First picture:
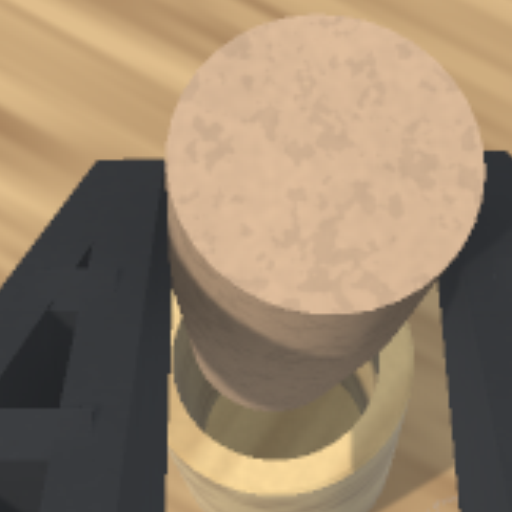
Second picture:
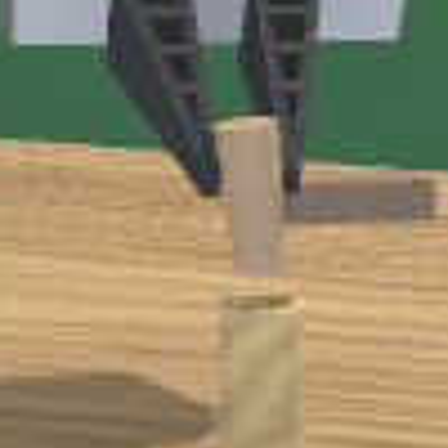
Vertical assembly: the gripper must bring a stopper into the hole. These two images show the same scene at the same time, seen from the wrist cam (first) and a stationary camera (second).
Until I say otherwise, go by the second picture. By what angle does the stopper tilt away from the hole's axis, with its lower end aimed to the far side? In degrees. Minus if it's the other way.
1
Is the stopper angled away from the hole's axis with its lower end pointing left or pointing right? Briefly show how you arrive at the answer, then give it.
Lower end at (261, 268)
30 mm back along its center line: (248, 153)
If it were straight, that would be at (260, 152)
The difference has a component of 12.1 px left
At about 4.05 px/mm, that's 12.1 / 4.05 = 3.0 mm
Its rear end leans asin(3.0 / 30) = 6° that way, so its lower end points right
Final answer: right
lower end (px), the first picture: (271, 332)
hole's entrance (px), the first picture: (275, 358)
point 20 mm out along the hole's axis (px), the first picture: (267, 291)
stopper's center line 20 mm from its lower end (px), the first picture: (296, 256)
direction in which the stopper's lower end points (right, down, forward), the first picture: [-0.14, 0.40, 0.90]
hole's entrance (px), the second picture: (261, 301)
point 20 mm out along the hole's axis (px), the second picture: (260, 224)
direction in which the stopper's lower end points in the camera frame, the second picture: [0.06, 0.96, 0.28]
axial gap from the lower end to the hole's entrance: 8.6 mm
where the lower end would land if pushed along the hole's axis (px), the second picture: (261, 301)
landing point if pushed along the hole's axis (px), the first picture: (274, 358)
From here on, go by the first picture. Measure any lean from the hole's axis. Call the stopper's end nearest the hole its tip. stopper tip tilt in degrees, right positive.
-6
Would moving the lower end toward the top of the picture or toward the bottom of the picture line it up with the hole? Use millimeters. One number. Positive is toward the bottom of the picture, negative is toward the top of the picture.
0.0
